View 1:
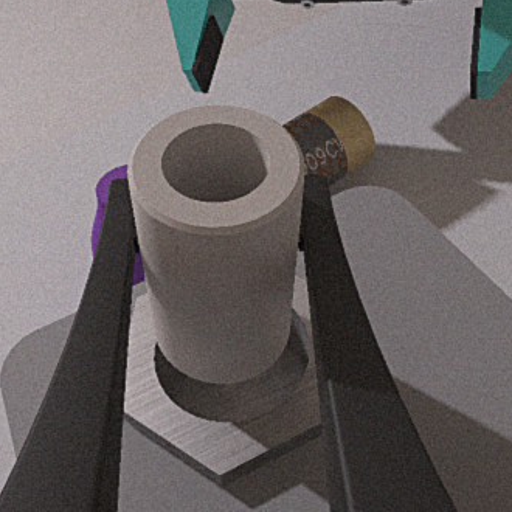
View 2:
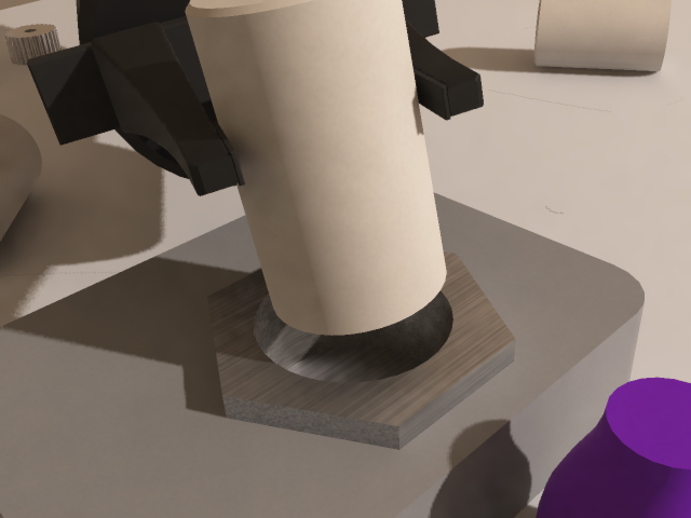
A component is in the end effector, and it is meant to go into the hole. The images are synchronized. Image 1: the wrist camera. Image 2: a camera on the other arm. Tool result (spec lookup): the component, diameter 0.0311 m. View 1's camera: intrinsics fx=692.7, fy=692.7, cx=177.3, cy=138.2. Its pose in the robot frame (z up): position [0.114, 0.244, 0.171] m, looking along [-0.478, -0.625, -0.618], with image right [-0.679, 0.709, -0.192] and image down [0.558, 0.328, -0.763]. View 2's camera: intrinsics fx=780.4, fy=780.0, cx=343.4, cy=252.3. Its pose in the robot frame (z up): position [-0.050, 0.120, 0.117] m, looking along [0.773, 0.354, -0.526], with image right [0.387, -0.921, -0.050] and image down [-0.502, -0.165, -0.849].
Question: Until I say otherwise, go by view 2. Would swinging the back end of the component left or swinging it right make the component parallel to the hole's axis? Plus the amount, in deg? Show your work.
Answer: Lower end at (358, 282)
30 mm back along its center line: (321, 123)
If it were straight, that would be at (350, 122)
The difference has a component of 29.0 px left
At about 6.37 px/mm, that's 29.0 / 6.37 = 4.6 mm
Its back end leans asin(4.6 / 30) = 9° that way, so its lower end points right
Answer: 9° right
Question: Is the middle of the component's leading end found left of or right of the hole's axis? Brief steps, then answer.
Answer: Lower end at (358, 282), hole at (352, 316)
Gap along the axis ≈ 8.6 mm
Pushed straight in, it lands at (360, 321)
Its miss has a component of 7.0 px right
Scale that way ≈ 5.47 px/mm
Offset = 7.0 / 5.47 = 1.3 mm
Answer: Right
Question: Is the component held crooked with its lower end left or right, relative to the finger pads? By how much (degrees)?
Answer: 0°
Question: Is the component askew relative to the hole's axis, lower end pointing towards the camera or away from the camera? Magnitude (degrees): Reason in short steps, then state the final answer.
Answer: If it were straight, the component would be seen about 56° from end-on
It's seen about 59° from end-on
Its back end leans 59 - 56 = 3° away from the camera, so its lower end points towards the camera
Answer: 3° towards
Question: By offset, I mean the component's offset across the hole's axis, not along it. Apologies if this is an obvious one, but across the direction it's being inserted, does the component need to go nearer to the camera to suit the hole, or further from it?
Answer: further
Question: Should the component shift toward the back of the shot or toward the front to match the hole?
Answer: Toward the back
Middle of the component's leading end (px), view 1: (221, 318)
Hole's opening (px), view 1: (230, 347)
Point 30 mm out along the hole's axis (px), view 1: (209, 264)
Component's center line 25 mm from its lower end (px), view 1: (218, 253)
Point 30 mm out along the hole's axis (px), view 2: (344, 168)
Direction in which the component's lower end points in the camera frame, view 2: [0.20, 0.86, 0.48]
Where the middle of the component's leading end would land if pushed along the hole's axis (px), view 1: (227, 340)
